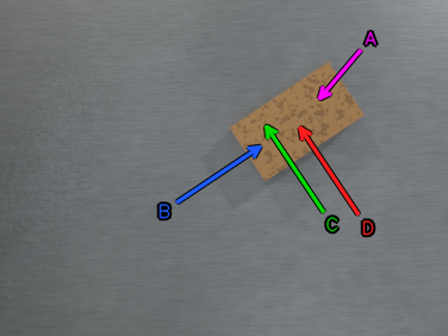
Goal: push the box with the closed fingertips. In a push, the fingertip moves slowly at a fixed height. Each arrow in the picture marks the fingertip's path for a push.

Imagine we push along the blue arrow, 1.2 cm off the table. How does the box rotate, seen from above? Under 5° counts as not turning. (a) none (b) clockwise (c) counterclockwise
a
